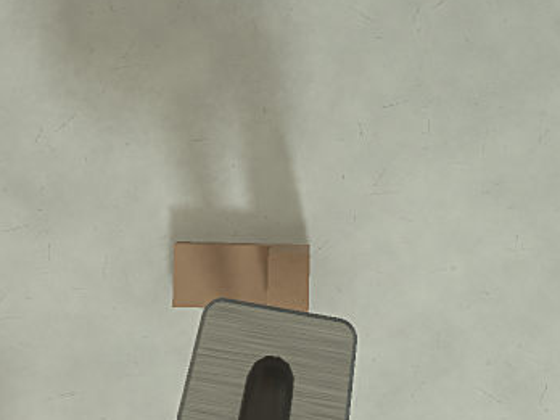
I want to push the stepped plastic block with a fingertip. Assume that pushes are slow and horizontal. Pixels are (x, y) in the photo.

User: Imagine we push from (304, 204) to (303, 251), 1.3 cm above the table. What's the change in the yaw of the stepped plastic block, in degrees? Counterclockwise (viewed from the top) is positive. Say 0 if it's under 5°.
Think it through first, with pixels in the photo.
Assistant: In the photo, it goes mostly down.
The center of mass is at (260, 278).
The push's line passes right of the center of mass.
Pushing down, right of the center of mass, turns it clockwise.
Answer: -23
